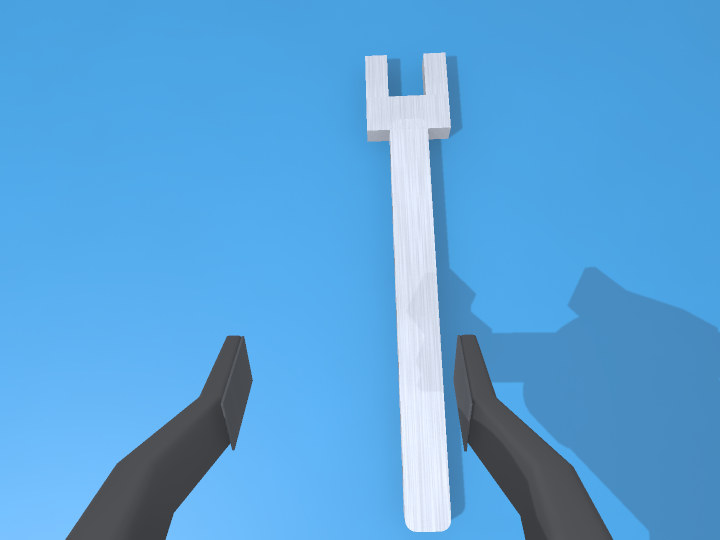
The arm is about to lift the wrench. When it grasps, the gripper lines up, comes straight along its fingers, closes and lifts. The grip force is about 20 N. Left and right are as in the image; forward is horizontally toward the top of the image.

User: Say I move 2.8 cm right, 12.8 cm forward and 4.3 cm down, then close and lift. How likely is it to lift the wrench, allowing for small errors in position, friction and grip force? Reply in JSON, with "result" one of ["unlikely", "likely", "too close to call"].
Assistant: {"result": "unlikely"}

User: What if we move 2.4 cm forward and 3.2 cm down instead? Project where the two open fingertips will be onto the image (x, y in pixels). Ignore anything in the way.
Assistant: [271, 304] and [441, 303]

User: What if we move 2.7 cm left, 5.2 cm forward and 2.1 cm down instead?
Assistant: [198, 227] and [369, 225]

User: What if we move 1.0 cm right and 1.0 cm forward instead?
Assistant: [281, 326] and [486, 325]

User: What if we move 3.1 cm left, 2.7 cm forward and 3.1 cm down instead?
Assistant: [193, 298] and [361, 297]

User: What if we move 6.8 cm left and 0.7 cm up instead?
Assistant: [25, 357] and [232, 356]

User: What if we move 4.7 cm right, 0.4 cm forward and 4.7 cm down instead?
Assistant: [395, 362] and [561, 362]

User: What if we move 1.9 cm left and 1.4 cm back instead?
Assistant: [186, 404] and [395, 405]

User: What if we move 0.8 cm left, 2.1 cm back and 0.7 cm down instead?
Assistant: [224, 427] and [428, 428]
